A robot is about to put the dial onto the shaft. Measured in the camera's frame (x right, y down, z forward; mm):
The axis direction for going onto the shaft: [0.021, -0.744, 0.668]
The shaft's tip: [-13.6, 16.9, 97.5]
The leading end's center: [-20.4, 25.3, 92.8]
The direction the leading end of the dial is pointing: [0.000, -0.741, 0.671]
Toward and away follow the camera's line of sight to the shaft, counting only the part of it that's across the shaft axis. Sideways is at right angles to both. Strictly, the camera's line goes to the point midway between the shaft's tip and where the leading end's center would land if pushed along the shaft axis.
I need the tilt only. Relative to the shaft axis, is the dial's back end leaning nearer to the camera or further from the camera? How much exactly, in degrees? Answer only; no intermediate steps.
1° nearer
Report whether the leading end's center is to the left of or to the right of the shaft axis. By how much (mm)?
6.1 mm left
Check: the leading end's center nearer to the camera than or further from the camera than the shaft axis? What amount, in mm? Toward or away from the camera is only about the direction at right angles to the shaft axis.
3.4 mm further
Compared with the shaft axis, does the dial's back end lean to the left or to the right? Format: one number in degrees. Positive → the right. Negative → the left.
1
